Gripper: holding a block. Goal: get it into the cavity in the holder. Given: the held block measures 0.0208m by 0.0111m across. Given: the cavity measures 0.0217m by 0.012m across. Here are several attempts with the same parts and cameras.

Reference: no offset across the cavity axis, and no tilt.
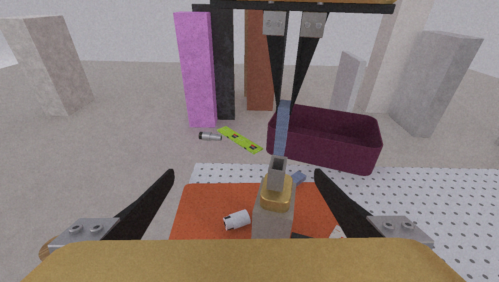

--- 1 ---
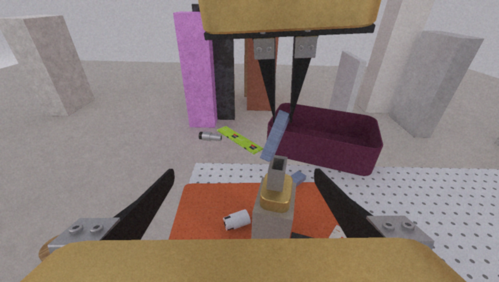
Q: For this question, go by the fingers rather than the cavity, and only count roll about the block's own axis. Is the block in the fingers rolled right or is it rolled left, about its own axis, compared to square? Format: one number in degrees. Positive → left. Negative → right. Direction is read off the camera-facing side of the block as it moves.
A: +8
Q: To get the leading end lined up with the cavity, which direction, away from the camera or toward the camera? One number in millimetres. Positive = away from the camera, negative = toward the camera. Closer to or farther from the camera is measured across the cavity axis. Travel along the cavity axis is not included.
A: +6.3
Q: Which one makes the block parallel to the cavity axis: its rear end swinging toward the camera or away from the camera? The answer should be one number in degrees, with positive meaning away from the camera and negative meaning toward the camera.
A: -28
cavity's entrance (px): [278, 163]
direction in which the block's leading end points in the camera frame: [-0.37, 0.92, 0.12]
